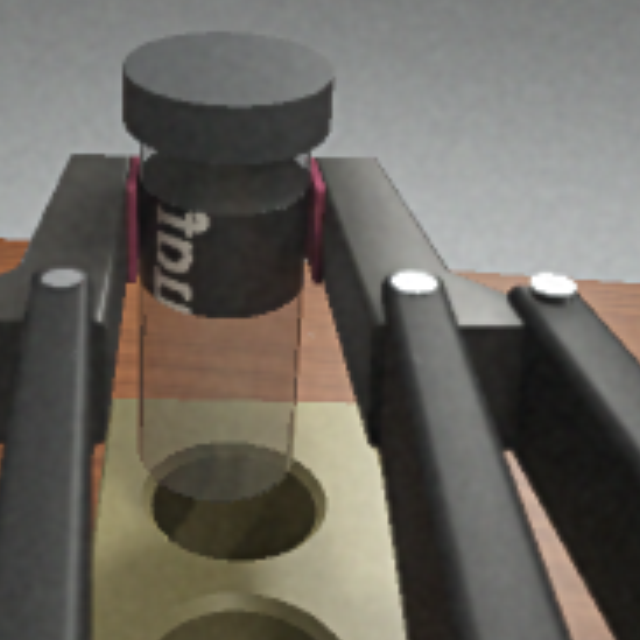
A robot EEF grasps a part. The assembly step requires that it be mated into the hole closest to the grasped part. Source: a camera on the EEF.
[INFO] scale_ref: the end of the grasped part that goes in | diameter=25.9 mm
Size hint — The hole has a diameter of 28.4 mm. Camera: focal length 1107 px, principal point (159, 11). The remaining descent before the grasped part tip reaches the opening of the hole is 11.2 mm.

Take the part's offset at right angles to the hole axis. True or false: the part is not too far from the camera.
True

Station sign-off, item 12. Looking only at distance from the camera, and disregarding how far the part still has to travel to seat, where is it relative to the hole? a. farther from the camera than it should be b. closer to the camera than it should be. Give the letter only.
b

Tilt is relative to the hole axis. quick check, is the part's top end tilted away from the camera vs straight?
no

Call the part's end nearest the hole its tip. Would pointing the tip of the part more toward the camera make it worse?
No
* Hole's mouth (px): (233, 496)
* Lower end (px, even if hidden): (215, 450)
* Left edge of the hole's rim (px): (151, 492)
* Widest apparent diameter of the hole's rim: 165 px
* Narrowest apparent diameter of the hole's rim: 105 px
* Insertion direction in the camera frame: [0.00, 0.98, 0.21]
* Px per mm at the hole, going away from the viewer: 3.7
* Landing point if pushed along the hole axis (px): (214, 509)
